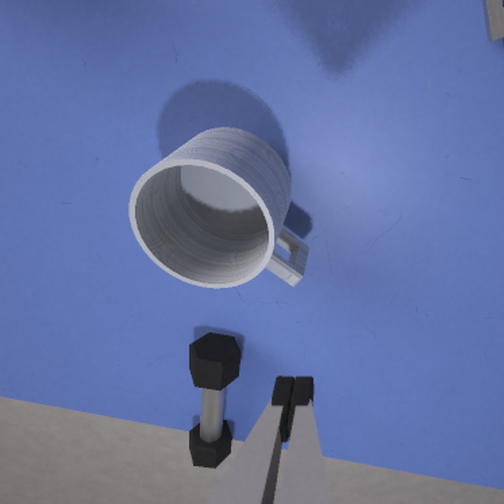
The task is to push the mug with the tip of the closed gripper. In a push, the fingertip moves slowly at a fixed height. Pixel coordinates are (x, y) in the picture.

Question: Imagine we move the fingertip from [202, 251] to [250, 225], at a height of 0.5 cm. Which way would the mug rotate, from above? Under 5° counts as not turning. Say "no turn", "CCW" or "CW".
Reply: CCW
